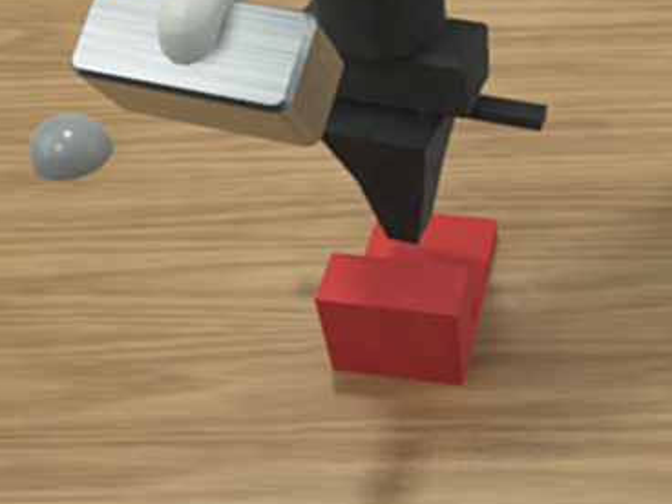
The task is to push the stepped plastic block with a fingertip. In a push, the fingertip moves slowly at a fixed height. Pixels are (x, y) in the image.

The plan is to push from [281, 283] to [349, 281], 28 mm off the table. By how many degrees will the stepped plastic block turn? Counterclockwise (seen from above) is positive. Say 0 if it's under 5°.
0
